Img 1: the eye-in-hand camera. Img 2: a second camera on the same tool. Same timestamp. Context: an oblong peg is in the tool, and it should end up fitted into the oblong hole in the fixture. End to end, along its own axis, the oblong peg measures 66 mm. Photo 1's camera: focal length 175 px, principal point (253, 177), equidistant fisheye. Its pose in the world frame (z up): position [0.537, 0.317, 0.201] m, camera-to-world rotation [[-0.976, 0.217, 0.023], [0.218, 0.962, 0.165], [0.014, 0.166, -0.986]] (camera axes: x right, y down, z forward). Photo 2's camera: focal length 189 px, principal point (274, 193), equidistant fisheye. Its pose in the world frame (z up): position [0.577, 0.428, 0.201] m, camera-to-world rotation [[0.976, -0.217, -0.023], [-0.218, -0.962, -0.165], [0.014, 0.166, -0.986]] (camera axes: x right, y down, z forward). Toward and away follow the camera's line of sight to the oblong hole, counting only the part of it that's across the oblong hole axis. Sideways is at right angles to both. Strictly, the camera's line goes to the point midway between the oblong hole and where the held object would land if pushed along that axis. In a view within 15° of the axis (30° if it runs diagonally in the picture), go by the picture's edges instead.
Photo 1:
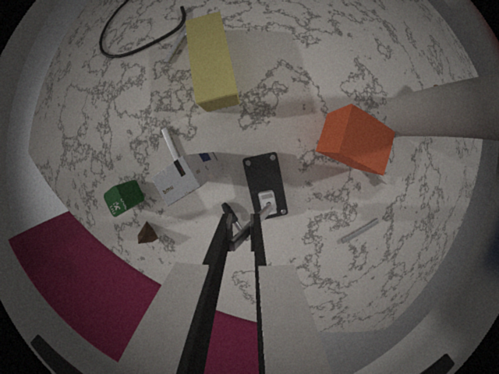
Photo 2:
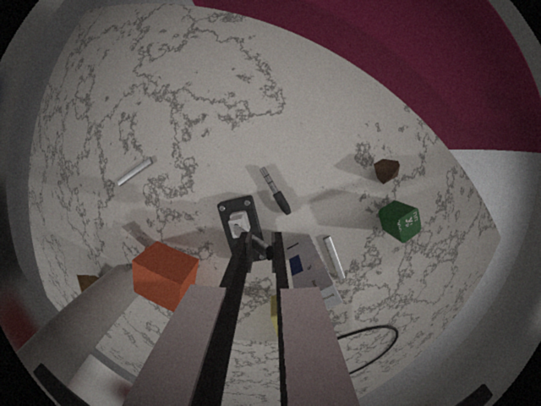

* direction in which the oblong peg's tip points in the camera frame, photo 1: [0.46, -0.26, 0.85]
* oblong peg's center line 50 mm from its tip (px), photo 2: (258, 245)
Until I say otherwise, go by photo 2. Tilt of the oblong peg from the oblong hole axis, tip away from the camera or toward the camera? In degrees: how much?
away, 20°
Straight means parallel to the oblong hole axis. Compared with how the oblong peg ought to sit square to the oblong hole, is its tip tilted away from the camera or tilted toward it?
Away from the camera
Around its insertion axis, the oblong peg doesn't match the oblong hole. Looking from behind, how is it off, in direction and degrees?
Clockwise by 12°
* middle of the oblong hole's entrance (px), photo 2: (236, 228)
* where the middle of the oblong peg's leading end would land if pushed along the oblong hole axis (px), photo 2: (236, 228)
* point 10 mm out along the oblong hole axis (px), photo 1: (270, 210)
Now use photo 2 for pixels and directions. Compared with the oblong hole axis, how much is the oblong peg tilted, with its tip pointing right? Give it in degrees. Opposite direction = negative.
-21
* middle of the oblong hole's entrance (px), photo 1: (269, 206)
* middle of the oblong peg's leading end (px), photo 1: (269, 207)
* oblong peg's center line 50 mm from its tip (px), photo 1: (243, 234)
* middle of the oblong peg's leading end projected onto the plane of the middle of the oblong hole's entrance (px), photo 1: (269, 206)
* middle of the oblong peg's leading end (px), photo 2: (236, 230)
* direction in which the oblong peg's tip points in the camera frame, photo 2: [-0.48, -0.04, 0.88]
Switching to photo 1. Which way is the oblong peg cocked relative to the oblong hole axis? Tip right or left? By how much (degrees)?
right, 29°
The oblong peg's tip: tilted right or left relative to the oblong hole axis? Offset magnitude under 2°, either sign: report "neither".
right
